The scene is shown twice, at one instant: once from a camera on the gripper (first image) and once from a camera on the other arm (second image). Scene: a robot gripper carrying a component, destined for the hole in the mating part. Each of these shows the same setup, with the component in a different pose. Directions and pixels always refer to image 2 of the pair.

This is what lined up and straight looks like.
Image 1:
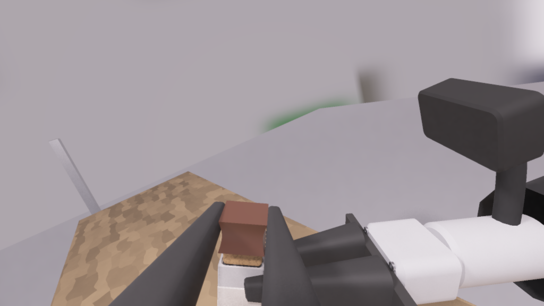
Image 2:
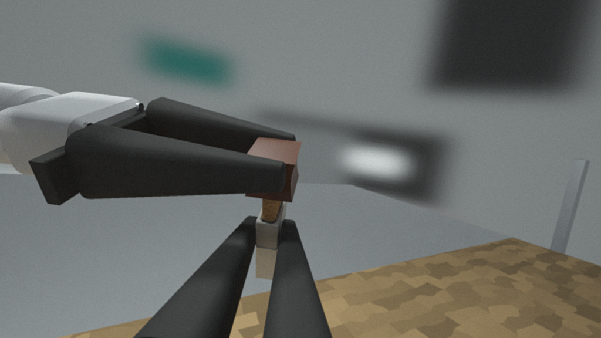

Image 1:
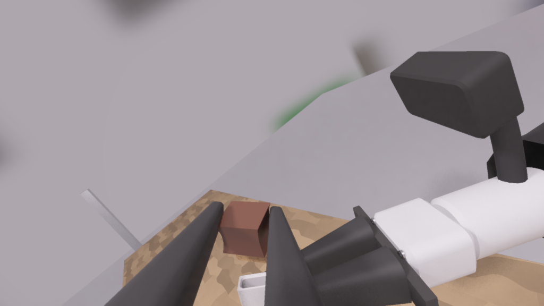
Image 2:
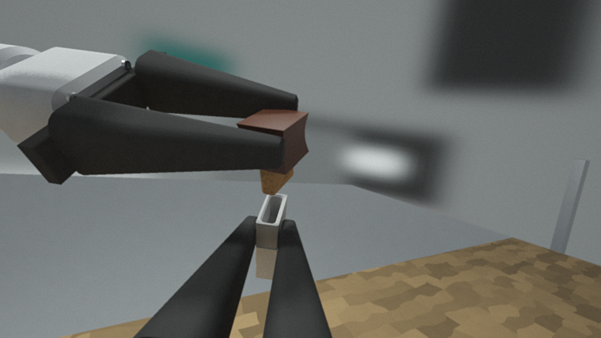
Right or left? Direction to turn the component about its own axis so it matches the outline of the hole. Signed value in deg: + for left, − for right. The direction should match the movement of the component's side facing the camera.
-17.5

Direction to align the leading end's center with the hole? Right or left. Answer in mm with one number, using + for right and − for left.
-2

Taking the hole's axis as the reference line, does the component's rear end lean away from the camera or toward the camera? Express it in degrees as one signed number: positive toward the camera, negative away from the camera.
0.0
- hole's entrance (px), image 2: x=272, y=207

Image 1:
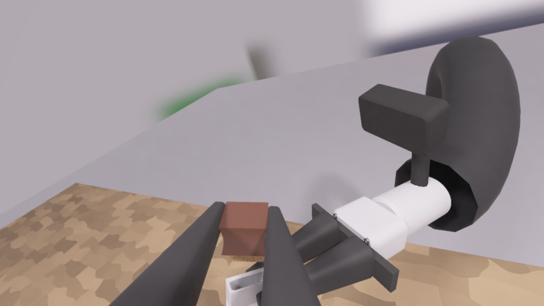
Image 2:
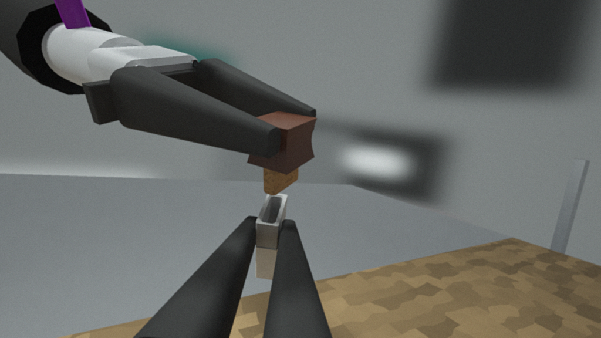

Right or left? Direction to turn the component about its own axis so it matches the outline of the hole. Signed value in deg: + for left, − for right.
-24.3

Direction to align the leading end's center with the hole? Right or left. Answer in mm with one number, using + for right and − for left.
-4

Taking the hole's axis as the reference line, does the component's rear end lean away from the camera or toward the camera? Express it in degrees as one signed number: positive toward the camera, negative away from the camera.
-4.5
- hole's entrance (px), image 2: x=272, y=207

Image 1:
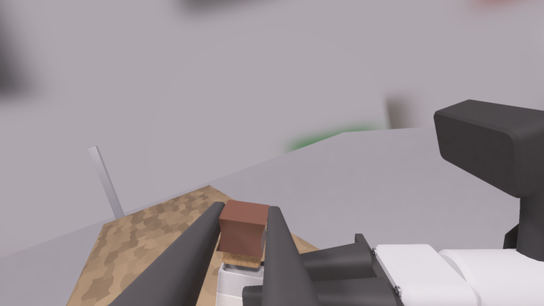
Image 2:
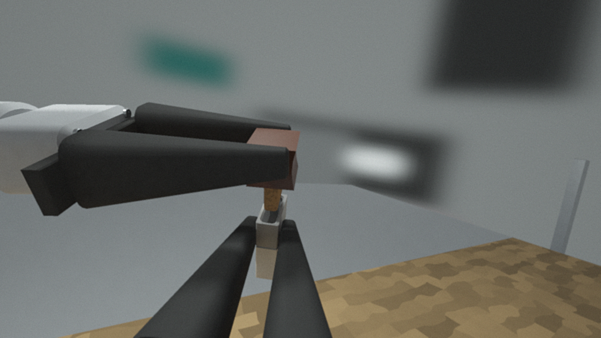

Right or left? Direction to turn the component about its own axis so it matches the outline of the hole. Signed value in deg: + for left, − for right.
+2.6

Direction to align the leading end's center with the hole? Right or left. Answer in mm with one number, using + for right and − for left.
0

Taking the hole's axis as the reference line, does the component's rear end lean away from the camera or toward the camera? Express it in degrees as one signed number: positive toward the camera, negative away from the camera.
-1.0
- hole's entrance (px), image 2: x=272, y=207

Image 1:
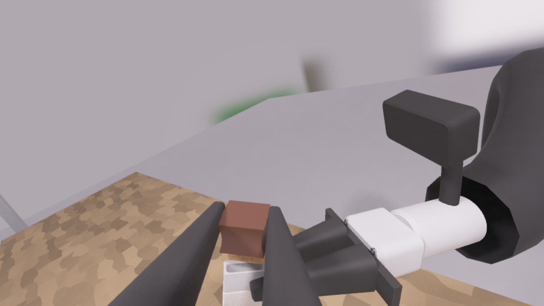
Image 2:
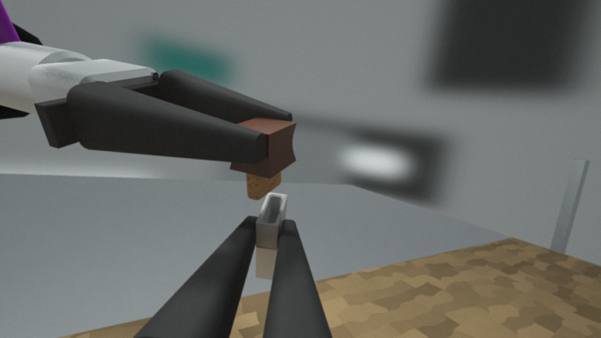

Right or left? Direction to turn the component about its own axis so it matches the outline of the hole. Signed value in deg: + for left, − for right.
-19.6

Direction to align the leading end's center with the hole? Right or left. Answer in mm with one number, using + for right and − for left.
+4

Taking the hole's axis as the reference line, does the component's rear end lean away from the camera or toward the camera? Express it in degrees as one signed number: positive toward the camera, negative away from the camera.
-6.1
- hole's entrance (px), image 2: x=272, y=207

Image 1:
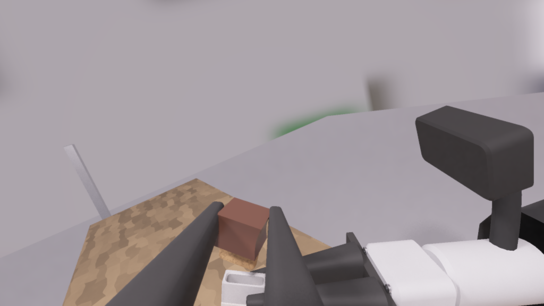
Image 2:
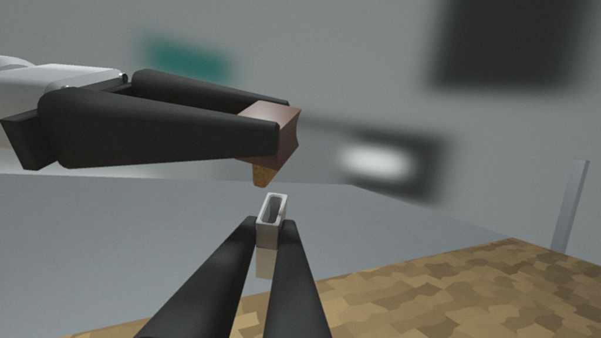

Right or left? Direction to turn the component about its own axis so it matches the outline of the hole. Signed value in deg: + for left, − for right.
-13.3

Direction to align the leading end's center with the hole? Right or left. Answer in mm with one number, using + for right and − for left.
+3

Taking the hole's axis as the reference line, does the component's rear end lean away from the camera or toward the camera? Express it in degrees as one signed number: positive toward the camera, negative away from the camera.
+6.0
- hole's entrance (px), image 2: x=272, y=207
